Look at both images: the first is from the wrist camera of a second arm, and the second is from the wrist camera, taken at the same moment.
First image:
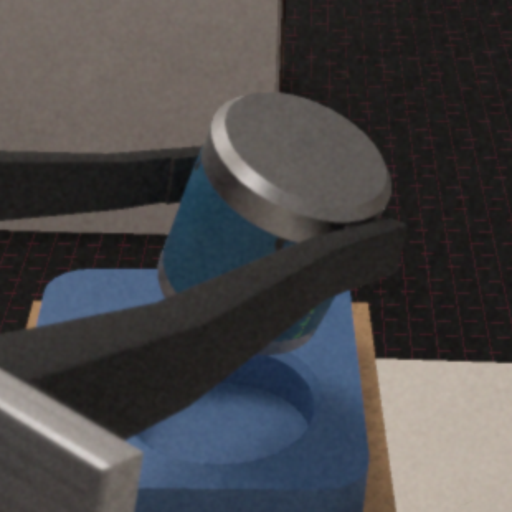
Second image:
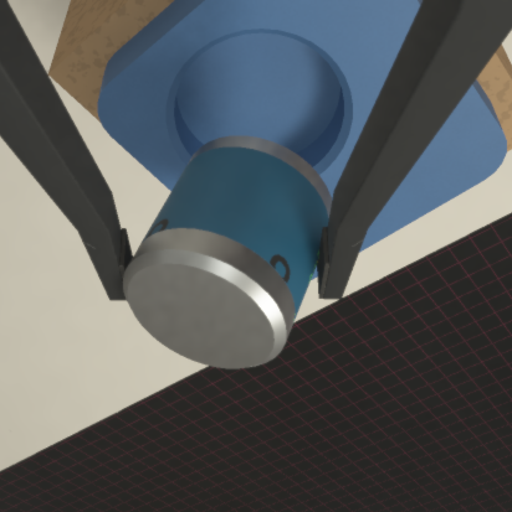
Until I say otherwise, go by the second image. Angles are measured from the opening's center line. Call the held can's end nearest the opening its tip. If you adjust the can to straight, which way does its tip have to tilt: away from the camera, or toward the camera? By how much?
Away from the camera, 5.2 degrees
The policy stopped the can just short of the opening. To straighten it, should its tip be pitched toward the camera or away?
Its tip should be pitched away from the camera.
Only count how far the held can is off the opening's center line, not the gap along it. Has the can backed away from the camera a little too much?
Yes
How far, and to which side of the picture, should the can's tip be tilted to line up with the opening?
20.4° to the left
